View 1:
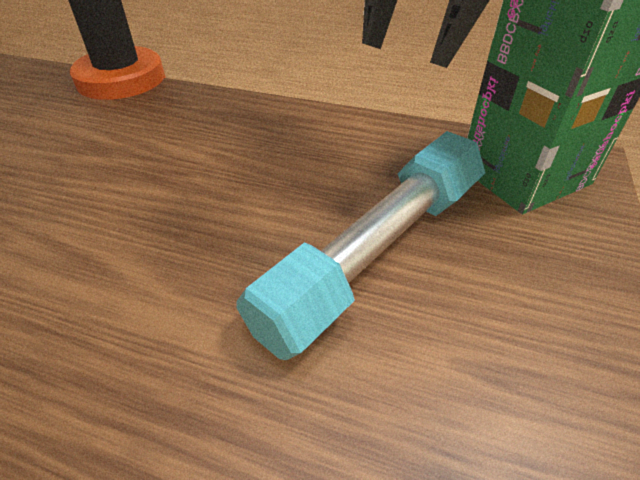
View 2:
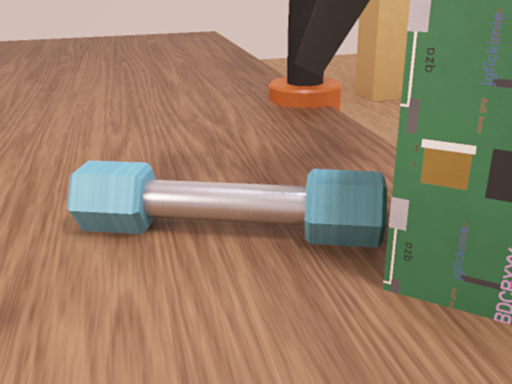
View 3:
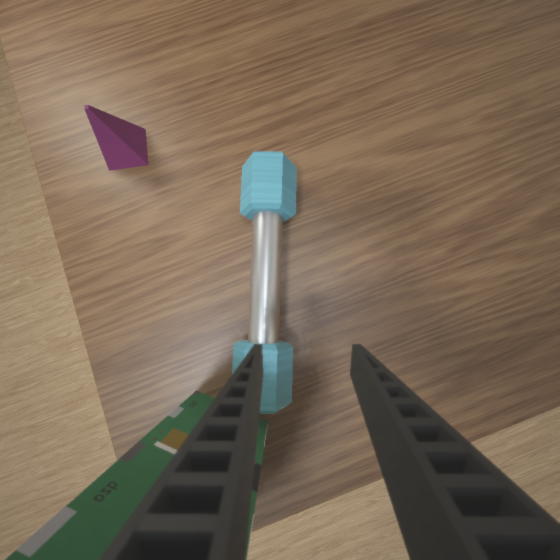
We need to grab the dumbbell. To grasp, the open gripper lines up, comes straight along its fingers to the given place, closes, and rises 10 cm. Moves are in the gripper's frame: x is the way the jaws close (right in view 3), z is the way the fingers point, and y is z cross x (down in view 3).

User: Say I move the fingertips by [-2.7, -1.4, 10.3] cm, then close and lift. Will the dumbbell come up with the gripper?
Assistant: Yes
